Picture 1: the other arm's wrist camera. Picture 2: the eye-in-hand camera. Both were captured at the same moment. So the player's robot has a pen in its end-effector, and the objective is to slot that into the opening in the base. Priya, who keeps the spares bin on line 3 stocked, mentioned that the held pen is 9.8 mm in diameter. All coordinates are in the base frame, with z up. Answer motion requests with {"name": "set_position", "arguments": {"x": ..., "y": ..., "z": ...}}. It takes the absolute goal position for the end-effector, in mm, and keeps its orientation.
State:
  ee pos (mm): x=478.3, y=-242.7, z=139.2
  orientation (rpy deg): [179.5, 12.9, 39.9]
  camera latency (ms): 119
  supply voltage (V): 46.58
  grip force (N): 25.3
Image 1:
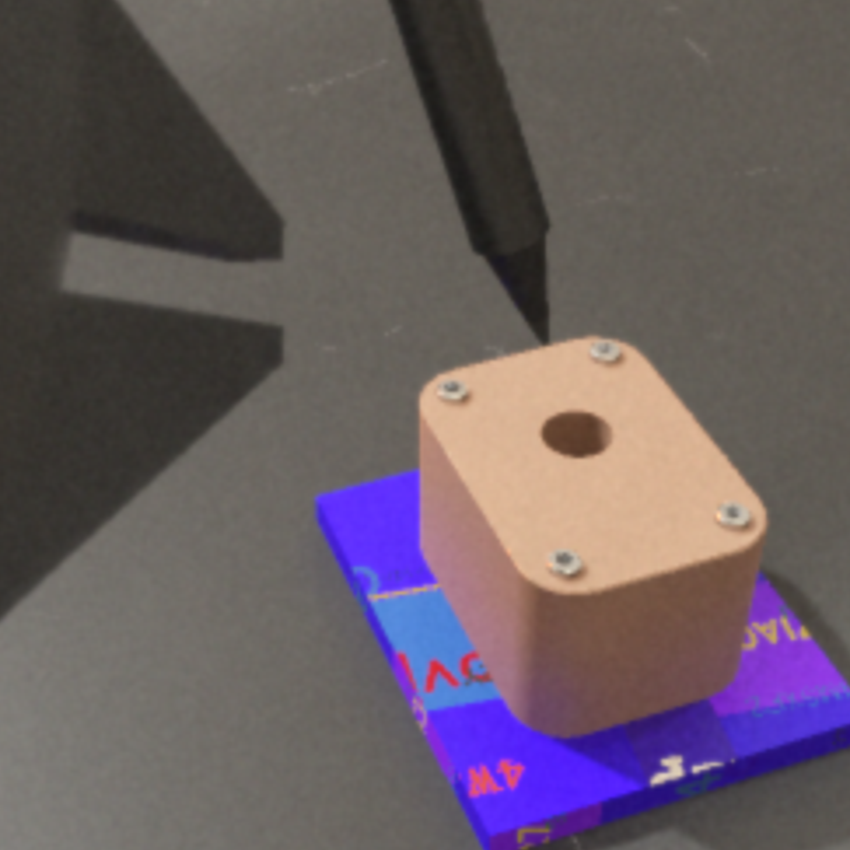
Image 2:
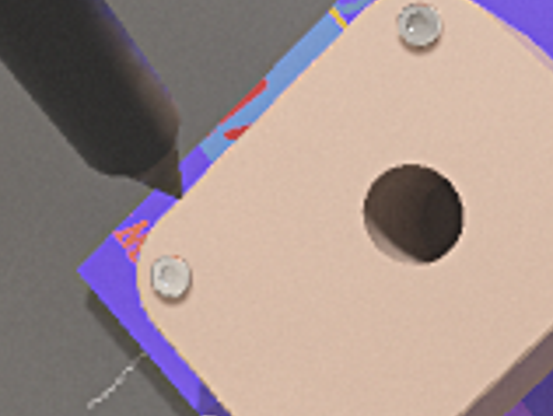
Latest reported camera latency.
119 ms
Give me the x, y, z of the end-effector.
x=478.3, y=-242.7, z=139.2
